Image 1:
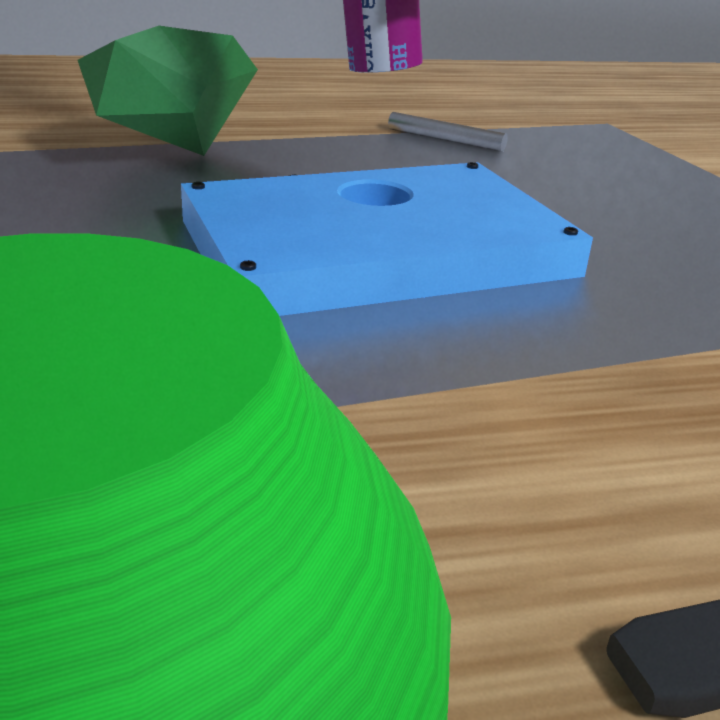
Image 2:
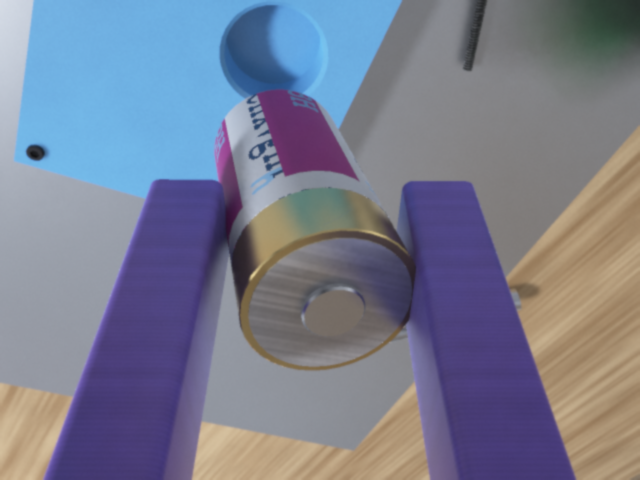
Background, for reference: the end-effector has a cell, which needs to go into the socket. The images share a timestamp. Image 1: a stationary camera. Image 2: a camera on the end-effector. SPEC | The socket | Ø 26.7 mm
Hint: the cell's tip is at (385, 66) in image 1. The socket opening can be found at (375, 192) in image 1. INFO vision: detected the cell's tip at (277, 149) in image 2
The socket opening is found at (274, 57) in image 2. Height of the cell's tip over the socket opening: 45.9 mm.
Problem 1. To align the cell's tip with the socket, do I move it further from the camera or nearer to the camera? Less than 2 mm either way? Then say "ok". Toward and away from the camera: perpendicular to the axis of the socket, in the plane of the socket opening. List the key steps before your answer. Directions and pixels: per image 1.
Image 1: tip at (385, 66), socket at (375, 192)
Image 2: tip at (277, 149), socket at (274, 57)
Let g be the gap along the axis, d the offset away from image 1's camera, and s the offset to the right in image 1
s ≈ 0.8 mm
In image 1 it looks 43.6 mm out along the axis: 0.94 g + 0.33 d = 43.6
In image 2 it looks 0.1 mm across the axis (right is positive): 0.7 d - 0.71 s = 0.1
Solving: g = 46.0 mm, d = 1.0 mm
So: ok
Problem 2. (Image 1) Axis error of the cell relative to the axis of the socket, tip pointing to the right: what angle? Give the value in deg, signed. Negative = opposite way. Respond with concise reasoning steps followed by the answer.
Tip at (385, 66)
20 mm back along its center line: (381, 5)
If it were straight, that would be at (389, 5)
The difference has a component of 8.6 px to the left
At about 2.93 px/mm, that's 8.6 / 2.93 = 2.9 mm
Its tail end leans asin(2.9 / 20) = 8° that way, so its tip points to the right
So: +8
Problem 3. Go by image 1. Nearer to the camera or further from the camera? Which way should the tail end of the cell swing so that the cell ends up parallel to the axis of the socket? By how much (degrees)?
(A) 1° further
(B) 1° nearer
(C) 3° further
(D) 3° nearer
D
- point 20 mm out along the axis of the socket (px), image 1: (378, 139)
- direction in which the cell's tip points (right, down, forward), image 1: [0.09, 0.88, 0.46]
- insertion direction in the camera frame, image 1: [-0.05, 0.86, 0.51]
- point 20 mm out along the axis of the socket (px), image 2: (275, 89)
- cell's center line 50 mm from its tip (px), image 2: (332, 307)
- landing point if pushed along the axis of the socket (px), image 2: (274, 62)
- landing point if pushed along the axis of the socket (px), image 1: (377, 191)
